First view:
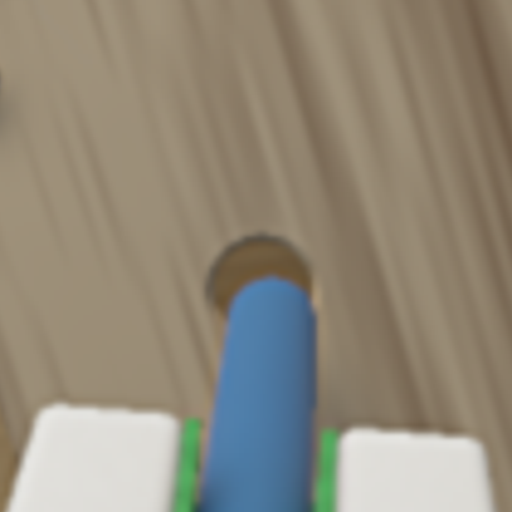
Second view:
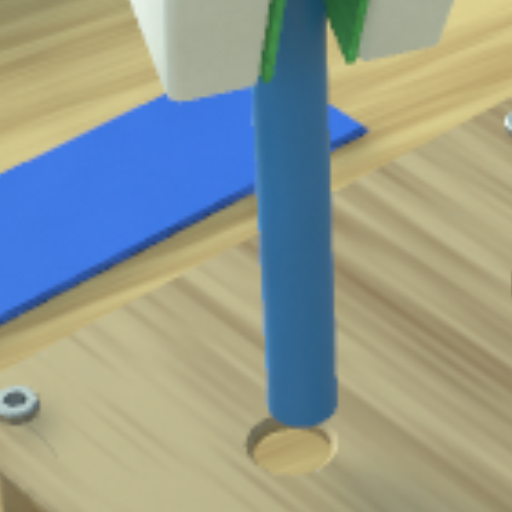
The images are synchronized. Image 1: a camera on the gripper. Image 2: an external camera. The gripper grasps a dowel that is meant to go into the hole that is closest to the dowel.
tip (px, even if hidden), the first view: (272, 319)
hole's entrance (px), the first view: (262, 291)
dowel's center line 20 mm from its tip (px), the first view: (265, 405)
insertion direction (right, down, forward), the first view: [0.05, -0.25, 0.97]
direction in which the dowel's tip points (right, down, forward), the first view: [0.05, -0.25, 0.97]
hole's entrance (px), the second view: (292, 443)
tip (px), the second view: (302, 410)
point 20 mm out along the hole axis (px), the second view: (285, 265)
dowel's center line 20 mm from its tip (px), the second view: (295, 228)
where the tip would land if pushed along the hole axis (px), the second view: (304, 446)
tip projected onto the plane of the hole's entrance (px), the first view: (274, 303)
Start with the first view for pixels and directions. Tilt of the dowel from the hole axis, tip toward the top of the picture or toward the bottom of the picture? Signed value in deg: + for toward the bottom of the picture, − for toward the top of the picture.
+0.2
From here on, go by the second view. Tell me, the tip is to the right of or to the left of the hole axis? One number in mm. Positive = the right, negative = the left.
+1
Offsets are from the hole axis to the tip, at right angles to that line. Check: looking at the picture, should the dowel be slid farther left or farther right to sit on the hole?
Farther left
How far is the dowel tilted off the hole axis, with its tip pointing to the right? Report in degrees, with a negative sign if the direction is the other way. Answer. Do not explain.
+0.3
